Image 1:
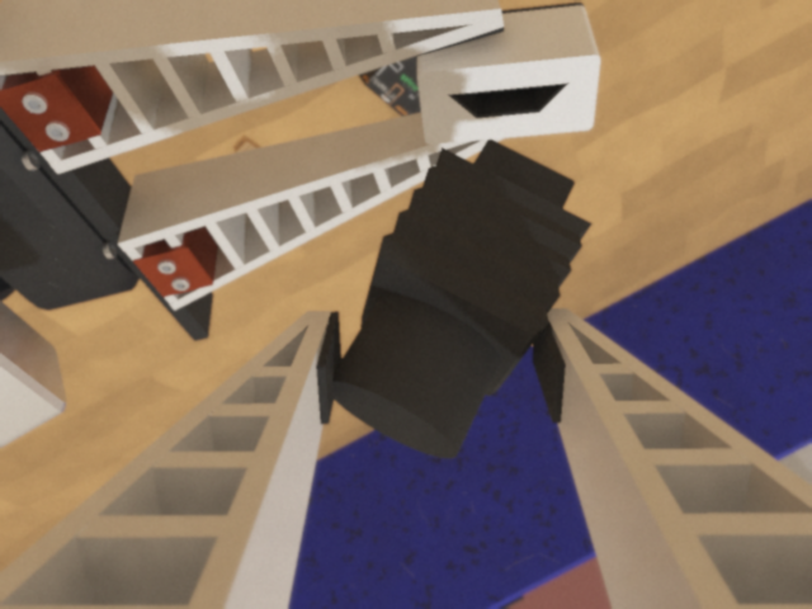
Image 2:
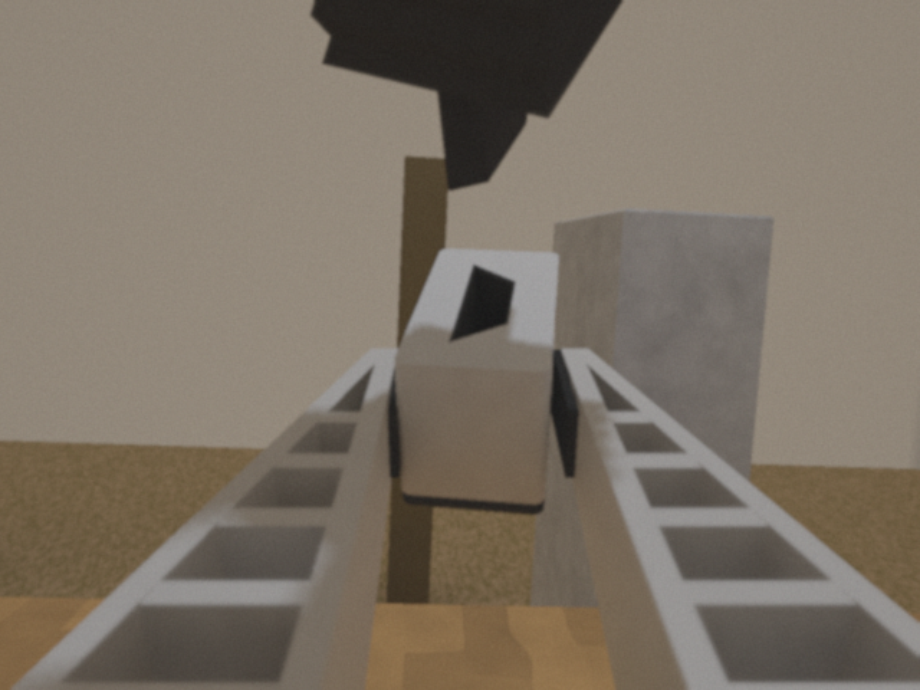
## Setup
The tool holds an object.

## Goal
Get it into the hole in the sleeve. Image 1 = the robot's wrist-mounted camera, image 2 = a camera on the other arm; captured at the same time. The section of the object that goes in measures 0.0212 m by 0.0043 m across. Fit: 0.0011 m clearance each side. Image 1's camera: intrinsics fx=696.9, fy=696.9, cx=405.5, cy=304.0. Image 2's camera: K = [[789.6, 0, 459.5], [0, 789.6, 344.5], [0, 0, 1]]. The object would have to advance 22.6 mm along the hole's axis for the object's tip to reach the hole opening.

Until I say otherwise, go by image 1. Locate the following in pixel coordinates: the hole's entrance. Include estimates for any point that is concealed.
(507, 102)

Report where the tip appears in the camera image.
(529, 165)

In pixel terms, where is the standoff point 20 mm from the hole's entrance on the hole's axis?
(515, 156)

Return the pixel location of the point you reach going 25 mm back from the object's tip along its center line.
(486, 243)

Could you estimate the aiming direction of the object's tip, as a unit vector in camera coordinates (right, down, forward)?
[0.44, -0.73, 0.52]

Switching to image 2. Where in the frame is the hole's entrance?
(487, 300)

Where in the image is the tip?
(494, 149)

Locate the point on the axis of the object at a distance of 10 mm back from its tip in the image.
(491, 90)

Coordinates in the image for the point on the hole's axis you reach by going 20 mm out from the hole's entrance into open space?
(487, 172)

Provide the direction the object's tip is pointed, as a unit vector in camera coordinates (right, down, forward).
[0.07, 0.59, 0.80]

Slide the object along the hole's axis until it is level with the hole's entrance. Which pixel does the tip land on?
(493, 293)

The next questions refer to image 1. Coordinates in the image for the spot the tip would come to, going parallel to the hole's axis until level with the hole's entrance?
(519, 103)

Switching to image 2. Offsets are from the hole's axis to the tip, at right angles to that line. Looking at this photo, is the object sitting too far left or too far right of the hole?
It's sitting too far right.

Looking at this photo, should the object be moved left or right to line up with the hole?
It should be moved left.

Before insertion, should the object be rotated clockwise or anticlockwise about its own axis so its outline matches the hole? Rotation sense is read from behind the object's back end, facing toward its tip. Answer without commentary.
Anticlockwise

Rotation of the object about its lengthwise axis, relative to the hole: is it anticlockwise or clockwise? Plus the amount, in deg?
19° clockwise

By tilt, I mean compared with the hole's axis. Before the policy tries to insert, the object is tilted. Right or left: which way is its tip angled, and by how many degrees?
Right, 3 degrees

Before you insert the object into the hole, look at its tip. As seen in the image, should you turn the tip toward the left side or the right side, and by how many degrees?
The left side, 3 degrees

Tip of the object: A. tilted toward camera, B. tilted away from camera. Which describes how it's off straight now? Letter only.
B

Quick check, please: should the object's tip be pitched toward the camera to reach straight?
Yes
